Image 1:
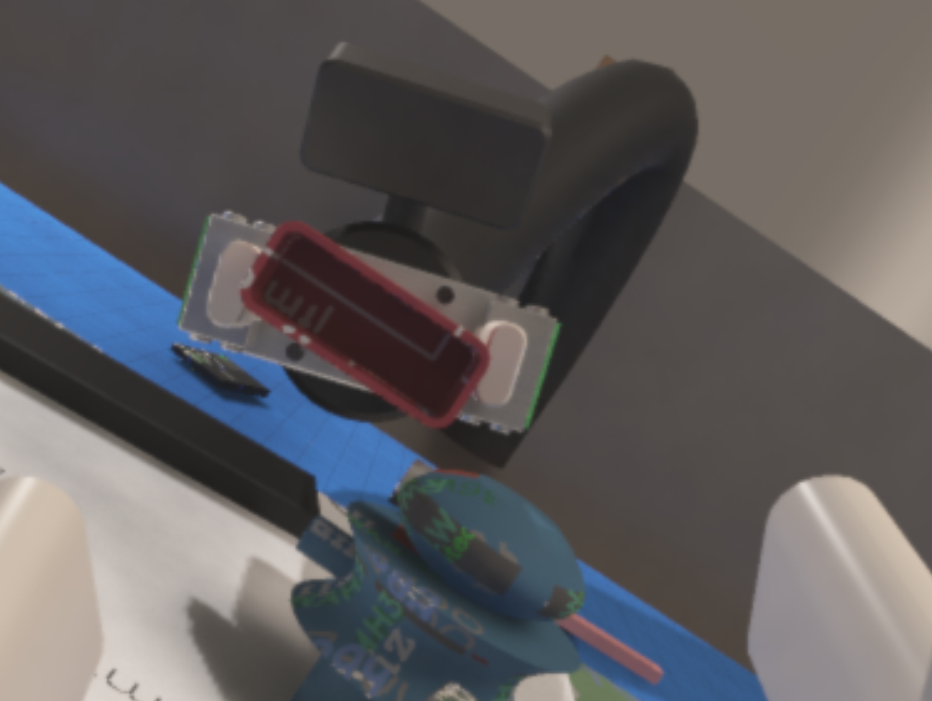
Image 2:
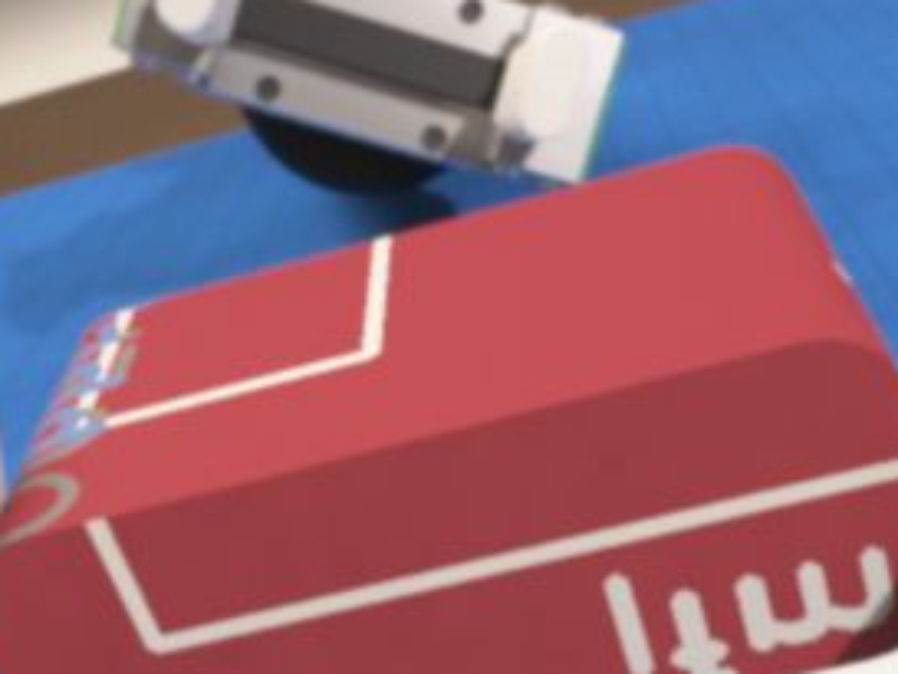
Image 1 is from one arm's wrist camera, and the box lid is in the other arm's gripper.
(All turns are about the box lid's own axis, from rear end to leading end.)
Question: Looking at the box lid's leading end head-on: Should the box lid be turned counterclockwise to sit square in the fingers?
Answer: Yes
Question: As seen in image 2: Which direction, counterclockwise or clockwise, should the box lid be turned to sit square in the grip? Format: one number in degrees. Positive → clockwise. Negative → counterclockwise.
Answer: 16
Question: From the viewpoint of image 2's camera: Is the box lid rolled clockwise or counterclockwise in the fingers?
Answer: Counterclockwise
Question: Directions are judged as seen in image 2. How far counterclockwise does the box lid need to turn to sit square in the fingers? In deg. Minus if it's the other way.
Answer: -16
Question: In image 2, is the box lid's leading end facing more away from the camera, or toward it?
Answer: Away
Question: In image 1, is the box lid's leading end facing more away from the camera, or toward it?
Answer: Toward
